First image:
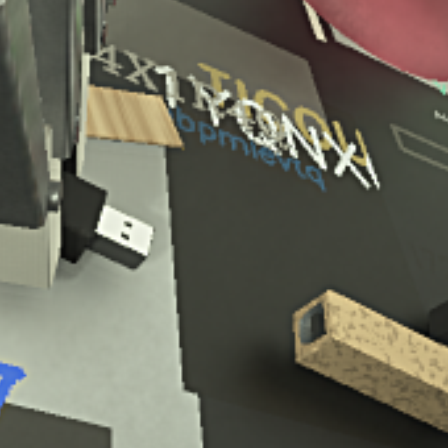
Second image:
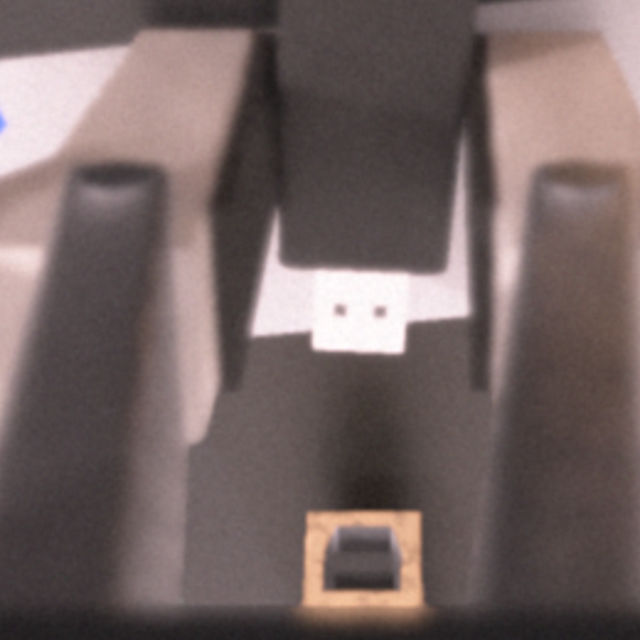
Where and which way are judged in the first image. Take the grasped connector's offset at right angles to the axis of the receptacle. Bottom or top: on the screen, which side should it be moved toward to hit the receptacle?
top
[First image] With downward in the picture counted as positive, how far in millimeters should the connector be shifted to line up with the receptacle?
-1.4 mm
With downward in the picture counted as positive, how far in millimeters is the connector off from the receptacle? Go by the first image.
+1.4 mm
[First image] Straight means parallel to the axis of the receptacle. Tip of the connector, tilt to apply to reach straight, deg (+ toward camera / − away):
-6.4°
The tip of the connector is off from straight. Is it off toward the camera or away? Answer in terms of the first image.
toward
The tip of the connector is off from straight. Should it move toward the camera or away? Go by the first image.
away
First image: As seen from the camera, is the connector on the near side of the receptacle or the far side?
far
